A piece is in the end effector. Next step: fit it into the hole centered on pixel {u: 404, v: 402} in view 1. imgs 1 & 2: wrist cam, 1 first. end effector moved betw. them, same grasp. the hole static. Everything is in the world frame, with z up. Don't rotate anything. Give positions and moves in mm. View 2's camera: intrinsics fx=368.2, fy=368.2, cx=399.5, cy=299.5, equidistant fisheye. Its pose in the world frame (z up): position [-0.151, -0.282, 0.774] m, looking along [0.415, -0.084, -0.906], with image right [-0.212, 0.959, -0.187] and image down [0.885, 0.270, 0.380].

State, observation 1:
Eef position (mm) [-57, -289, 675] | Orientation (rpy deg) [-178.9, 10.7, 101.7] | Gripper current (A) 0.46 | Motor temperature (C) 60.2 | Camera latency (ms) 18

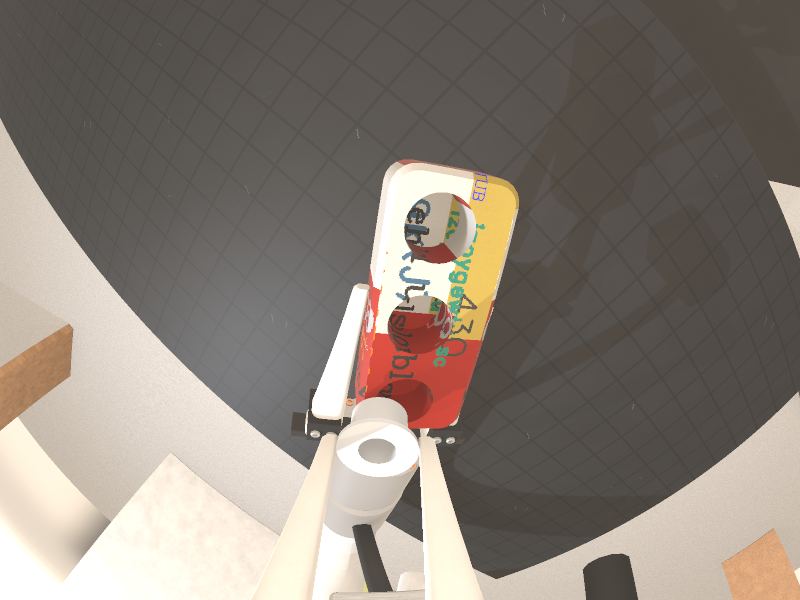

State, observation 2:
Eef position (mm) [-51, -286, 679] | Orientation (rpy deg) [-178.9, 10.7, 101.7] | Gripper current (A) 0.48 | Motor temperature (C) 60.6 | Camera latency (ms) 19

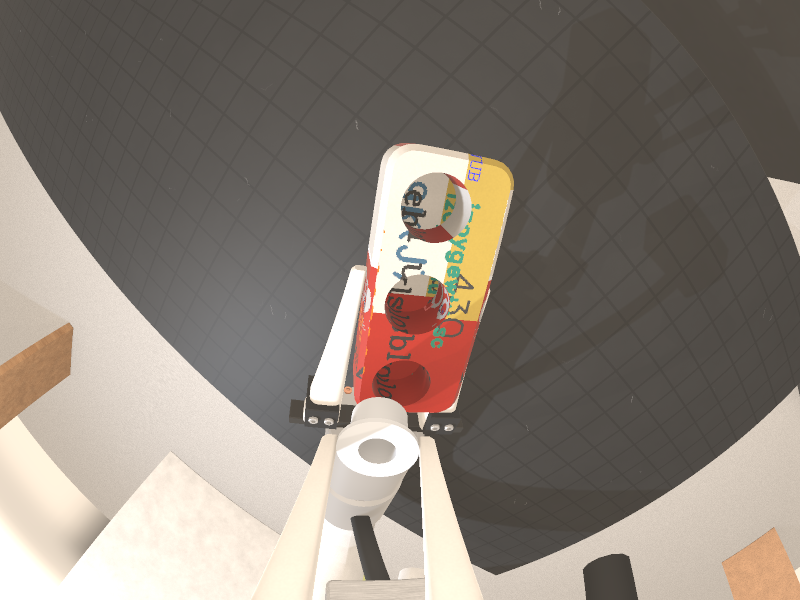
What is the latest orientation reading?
[-178.9, 10.7, 101.7]
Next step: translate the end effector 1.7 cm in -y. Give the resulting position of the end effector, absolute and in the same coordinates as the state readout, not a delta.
[-51, -303, 679]
